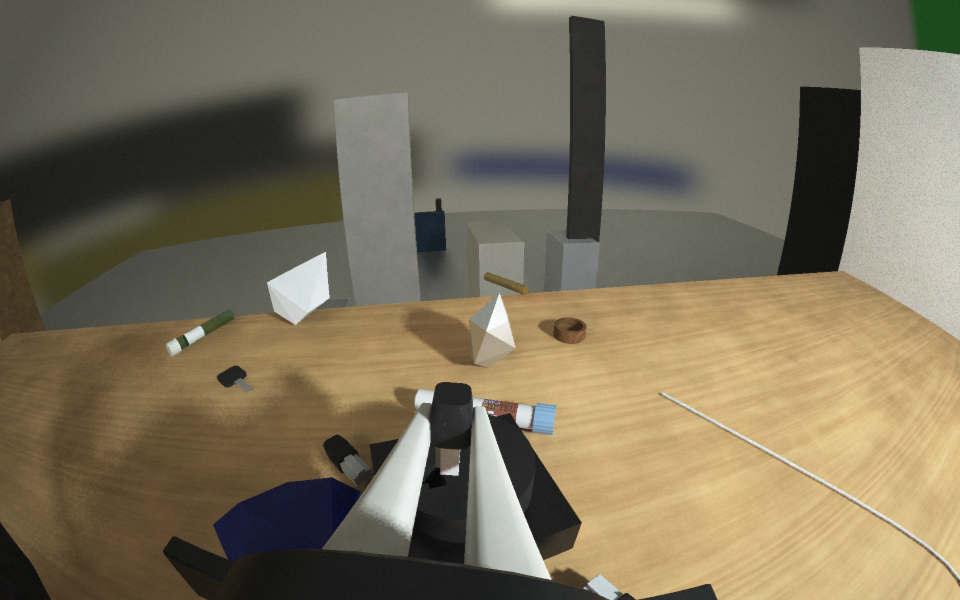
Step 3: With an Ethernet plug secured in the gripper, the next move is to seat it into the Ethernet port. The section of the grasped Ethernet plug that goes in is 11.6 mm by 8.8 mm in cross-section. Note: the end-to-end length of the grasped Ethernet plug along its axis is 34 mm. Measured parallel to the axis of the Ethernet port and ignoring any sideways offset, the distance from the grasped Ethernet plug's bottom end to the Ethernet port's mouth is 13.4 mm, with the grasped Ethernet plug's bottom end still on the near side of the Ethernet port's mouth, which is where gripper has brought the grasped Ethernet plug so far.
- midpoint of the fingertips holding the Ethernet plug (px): (453, 416)
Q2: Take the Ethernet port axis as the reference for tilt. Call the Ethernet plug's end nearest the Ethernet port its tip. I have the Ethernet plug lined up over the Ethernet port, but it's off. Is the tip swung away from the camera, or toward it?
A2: Toward the camera.
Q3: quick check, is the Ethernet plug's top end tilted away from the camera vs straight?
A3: yes
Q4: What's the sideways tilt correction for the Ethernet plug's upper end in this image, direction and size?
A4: Left, 5°
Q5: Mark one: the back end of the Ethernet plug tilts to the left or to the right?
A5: right
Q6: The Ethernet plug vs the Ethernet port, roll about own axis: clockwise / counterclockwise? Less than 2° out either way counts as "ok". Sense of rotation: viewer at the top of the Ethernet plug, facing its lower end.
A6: clockwise
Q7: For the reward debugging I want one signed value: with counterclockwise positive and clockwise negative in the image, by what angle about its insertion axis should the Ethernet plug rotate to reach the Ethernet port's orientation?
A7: 20°
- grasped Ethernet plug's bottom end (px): (450, 464)
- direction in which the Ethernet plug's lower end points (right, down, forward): [-0.06, 0.93, 0.37]
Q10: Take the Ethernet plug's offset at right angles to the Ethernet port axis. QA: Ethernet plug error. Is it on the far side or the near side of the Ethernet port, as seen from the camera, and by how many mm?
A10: Near side, 6 mm
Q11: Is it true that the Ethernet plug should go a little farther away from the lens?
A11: Yes
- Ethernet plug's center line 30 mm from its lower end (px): (452, 403)
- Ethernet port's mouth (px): (434, 476)
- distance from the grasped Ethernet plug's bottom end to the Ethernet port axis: 9 mm
